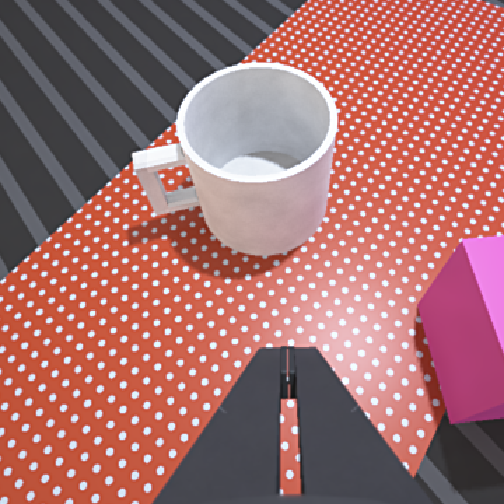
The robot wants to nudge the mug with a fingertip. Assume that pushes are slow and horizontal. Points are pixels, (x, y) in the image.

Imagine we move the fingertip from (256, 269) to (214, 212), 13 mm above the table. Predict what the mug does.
It slides, and turns clockwise by about 25° (seen from above).
